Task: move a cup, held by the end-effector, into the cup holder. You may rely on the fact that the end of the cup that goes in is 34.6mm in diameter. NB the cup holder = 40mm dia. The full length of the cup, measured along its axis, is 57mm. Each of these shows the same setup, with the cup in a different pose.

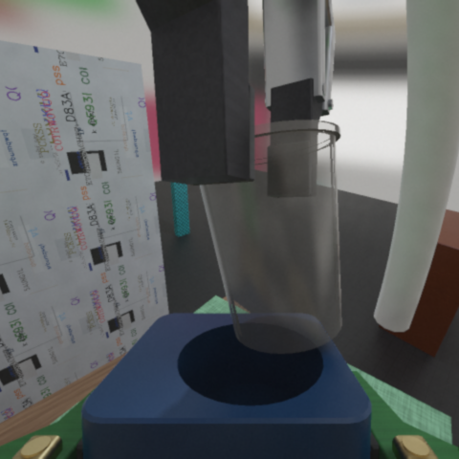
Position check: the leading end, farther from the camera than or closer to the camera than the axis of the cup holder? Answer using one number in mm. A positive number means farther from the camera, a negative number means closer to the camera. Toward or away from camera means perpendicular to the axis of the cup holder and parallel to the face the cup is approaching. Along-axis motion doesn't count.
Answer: 13

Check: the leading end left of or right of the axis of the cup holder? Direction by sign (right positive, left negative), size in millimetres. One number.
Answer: 11

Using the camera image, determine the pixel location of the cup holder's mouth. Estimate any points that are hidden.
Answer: [250, 352]

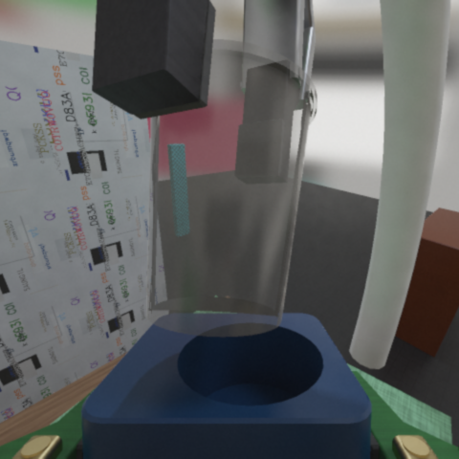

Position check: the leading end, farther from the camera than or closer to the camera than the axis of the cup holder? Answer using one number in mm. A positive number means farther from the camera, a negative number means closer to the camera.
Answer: -3

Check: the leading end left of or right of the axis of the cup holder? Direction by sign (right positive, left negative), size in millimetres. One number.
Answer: -9

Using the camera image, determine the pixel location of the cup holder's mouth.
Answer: [250, 352]

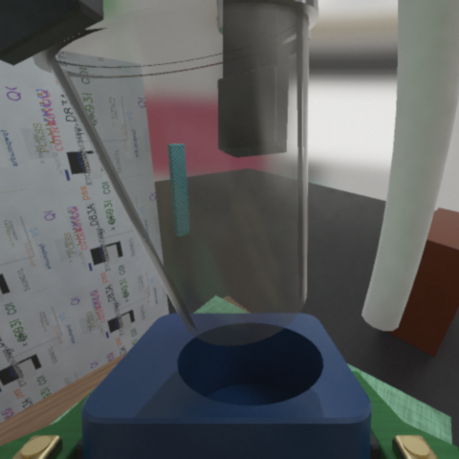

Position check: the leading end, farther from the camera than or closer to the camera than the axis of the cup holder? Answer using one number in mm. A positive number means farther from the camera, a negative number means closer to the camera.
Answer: -1

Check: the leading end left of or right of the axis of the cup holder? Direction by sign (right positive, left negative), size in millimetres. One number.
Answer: -2

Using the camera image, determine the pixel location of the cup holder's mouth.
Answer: [250, 352]

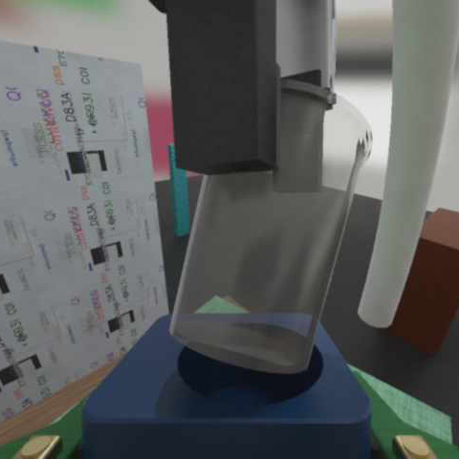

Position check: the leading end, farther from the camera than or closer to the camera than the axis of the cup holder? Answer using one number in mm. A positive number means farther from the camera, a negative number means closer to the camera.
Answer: -8

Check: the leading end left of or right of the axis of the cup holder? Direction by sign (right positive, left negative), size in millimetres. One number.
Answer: -3

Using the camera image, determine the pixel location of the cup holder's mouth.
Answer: [250, 352]
